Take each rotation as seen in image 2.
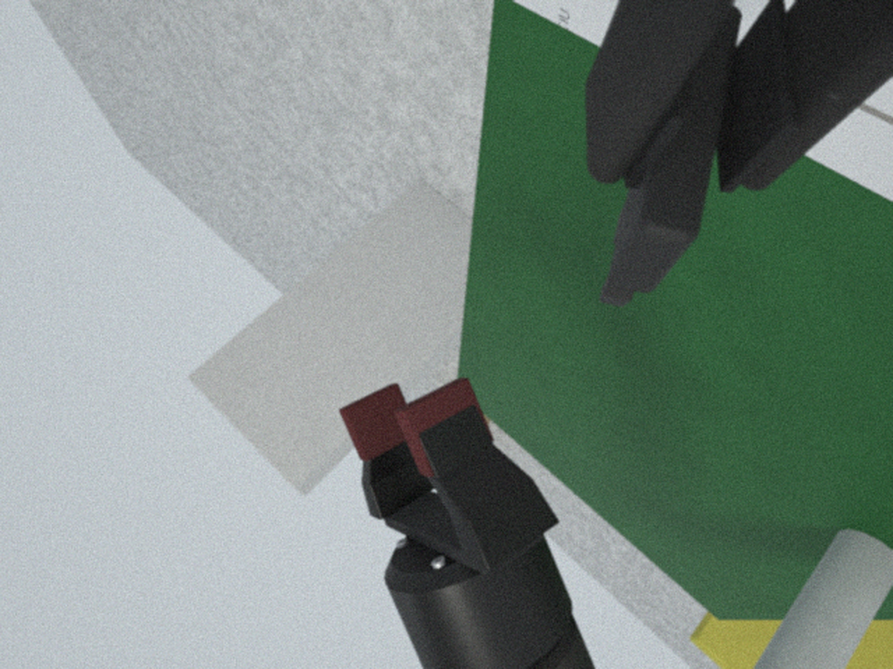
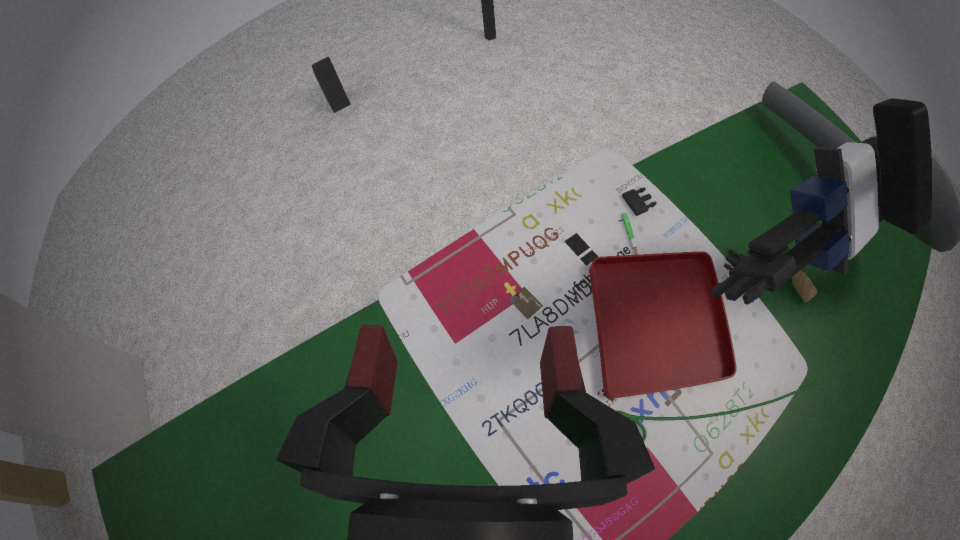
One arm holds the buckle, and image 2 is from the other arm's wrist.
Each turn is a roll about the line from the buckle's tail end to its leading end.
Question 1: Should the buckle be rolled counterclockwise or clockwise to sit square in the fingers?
Clockwise
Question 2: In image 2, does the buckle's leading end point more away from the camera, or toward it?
Toward
